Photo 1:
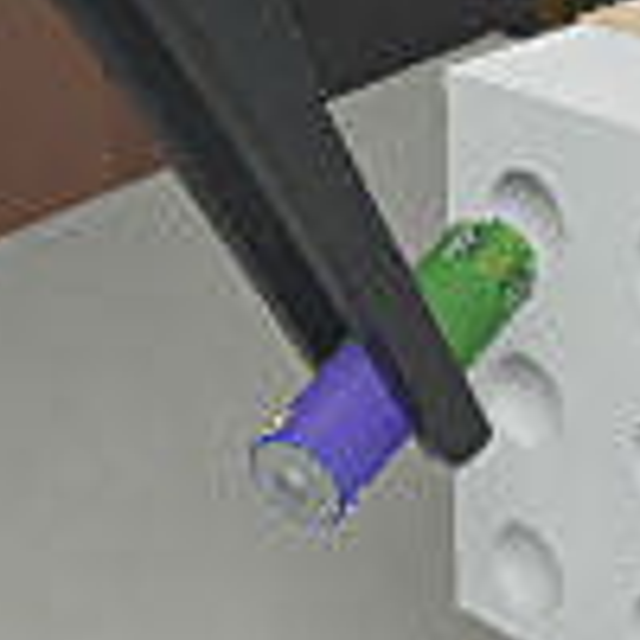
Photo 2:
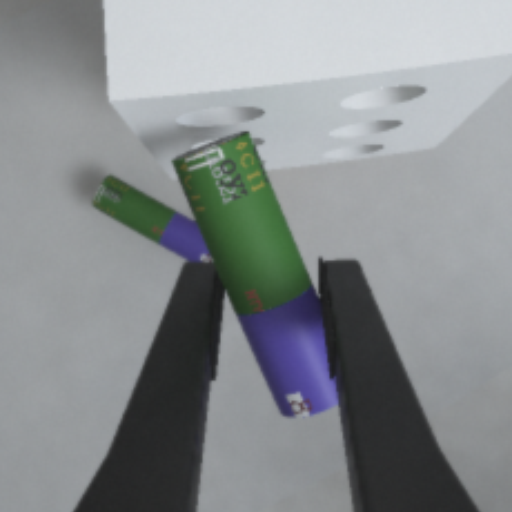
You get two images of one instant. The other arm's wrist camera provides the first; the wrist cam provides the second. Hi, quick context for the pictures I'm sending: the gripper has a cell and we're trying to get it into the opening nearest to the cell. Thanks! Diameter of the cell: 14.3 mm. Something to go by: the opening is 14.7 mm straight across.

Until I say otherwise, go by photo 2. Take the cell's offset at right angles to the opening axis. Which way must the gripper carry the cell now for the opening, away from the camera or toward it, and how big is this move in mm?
Toward the camera, 4.7 mm.
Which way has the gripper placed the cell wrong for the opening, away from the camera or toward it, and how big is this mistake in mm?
Away from the camera, 4.7 mm.
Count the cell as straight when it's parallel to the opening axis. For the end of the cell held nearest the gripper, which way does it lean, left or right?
right
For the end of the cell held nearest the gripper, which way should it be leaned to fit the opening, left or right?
left
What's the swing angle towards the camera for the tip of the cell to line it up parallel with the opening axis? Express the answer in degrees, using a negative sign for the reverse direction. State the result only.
-14
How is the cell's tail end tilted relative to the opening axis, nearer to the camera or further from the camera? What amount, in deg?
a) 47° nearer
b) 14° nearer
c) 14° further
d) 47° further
c
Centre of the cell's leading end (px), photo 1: (494, 256)
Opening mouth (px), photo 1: (526, 222)
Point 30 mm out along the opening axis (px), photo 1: (358, 287)
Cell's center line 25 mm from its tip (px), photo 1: (399, 364)
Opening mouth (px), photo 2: (220, 116)
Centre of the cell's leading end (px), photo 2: (209, 144)
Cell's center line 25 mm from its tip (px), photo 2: (264, 277)
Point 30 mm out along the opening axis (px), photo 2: (240, 296)
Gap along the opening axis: 3.7 mm
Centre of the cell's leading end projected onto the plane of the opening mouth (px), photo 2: (207, 123)
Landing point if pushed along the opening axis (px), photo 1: (513, 248)
